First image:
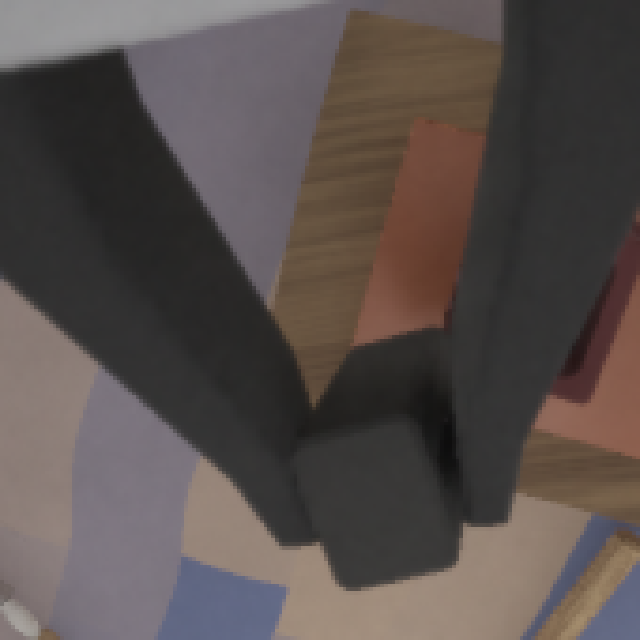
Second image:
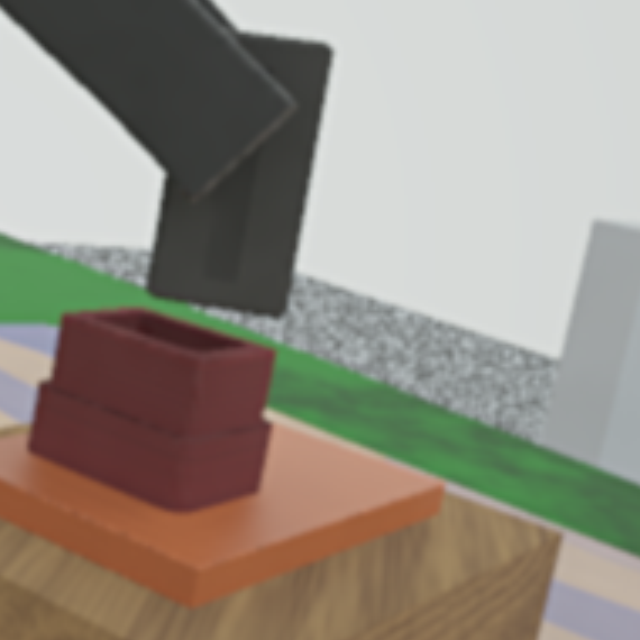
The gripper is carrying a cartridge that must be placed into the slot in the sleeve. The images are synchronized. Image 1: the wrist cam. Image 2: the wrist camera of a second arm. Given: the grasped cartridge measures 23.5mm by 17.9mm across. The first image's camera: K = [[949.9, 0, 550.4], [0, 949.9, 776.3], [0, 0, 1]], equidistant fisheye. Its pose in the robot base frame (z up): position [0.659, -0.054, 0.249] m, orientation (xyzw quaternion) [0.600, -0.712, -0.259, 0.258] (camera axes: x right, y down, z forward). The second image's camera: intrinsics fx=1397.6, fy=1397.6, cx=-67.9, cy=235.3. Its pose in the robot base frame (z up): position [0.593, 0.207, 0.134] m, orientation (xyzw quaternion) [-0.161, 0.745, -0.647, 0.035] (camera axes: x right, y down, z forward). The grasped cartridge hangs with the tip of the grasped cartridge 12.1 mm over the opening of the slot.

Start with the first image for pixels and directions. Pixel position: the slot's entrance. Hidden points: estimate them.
[545, 305]

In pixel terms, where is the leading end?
[413, 396]

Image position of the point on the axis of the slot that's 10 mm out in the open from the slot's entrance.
[549, 320]

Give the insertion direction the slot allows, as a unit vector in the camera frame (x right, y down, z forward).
[-0.06, -0.68, 0.73]

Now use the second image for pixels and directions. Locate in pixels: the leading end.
[215, 298]

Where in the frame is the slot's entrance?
[169, 330]

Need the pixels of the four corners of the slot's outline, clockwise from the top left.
[85, 316], [144, 310], [253, 345], [197, 353]

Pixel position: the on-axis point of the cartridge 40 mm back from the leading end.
[255, 63]

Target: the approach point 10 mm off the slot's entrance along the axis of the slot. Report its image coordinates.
[178, 279]

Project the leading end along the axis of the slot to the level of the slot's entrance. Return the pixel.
[202, 367]

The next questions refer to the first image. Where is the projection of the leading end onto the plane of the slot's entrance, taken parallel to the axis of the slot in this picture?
[418, 374]

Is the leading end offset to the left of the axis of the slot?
yes

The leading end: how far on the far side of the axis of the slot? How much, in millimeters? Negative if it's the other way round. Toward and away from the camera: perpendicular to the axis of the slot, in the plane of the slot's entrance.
13.7

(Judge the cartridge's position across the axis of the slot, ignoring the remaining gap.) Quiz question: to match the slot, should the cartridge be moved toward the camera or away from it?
Toward it

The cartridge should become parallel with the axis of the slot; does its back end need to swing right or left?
right

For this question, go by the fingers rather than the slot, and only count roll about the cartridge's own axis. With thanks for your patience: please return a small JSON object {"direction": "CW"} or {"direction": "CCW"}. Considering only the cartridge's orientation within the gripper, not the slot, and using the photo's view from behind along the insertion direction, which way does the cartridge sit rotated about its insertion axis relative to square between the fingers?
{"direction": "CCW"}

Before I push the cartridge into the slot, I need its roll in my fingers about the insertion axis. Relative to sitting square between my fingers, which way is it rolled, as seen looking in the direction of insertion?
Counterclockwise

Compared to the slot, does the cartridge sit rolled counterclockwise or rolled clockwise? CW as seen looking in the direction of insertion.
counterclockwise

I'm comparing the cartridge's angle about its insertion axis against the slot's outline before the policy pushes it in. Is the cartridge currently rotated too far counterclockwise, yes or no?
Yes.
